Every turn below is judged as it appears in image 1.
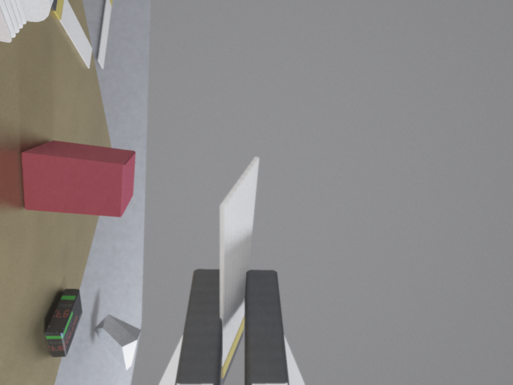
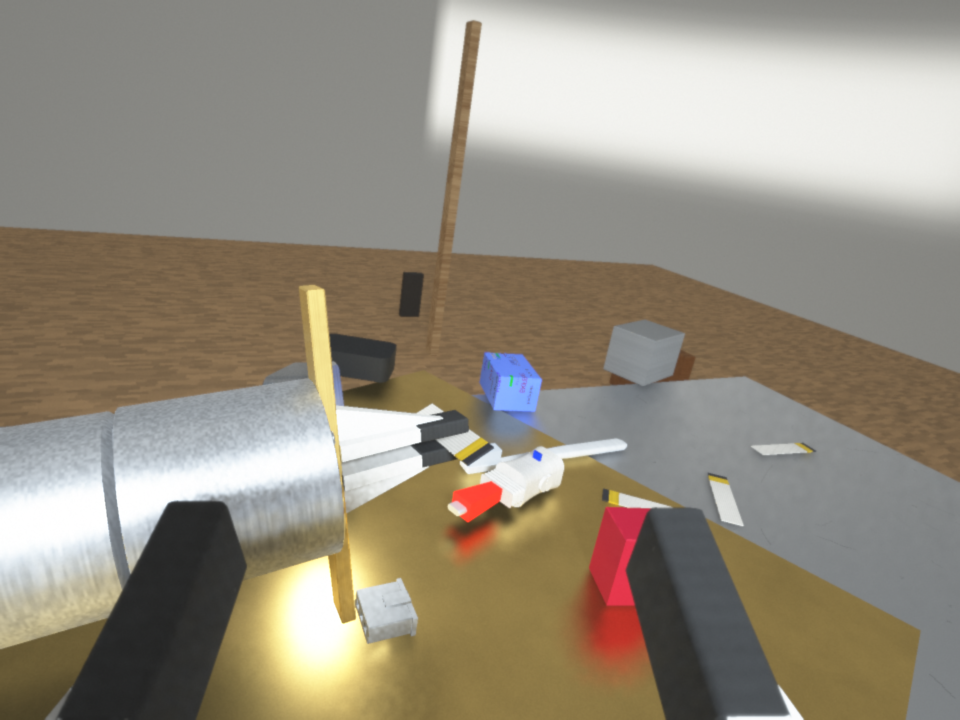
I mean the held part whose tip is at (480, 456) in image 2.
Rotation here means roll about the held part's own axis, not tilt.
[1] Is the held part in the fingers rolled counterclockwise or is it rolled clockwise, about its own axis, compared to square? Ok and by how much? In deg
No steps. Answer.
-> clockwise, 22°
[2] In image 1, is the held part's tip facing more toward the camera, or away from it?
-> away
